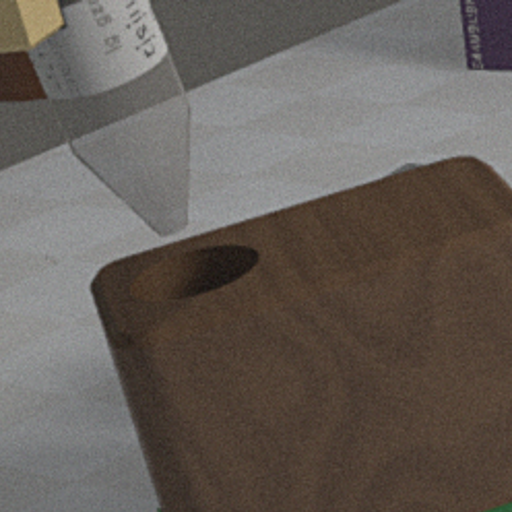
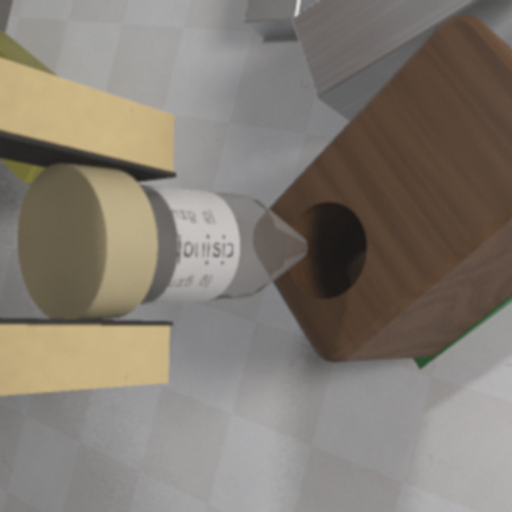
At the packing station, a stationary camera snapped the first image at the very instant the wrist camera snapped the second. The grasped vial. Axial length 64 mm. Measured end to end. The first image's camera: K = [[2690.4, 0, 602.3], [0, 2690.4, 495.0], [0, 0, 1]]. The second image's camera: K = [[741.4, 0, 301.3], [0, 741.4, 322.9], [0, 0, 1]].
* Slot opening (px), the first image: [194, 272]
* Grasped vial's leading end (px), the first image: [172, 228]
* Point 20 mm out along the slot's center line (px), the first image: [163, 170]
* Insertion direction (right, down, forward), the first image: [0.21, 0.87, 0.44]
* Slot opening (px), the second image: [325, 250]
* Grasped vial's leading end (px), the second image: [298, 247]
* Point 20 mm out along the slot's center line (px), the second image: [275, 242]
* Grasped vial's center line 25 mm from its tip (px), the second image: [223, 246]
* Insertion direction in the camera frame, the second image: [0.58, 0.01, 0.81]
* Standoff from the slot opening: 8.8 mm
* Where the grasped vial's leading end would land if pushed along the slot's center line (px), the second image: [319, 250]
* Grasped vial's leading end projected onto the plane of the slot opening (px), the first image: [186, 272]
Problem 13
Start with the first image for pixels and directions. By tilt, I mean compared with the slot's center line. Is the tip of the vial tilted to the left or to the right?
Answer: The tip is tilted to the right.
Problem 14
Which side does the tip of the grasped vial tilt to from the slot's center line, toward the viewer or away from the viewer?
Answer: Away
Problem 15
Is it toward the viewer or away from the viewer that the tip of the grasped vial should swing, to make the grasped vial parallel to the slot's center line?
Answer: Toward
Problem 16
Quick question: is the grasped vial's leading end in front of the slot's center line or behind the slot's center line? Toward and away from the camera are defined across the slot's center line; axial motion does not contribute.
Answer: Behind
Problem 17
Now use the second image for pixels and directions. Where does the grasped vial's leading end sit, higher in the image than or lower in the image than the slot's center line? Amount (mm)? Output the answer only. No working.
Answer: 0.3 mm lower
